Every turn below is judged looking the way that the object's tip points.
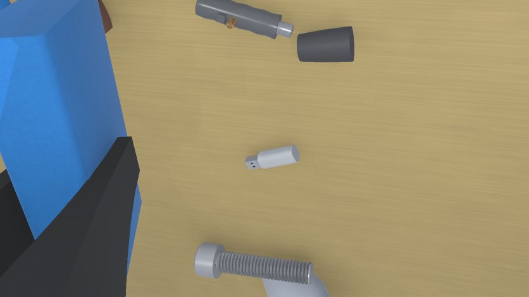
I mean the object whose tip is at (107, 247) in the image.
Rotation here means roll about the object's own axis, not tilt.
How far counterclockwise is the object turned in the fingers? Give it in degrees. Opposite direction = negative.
5

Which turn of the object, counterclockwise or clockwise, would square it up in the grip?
Clockwise
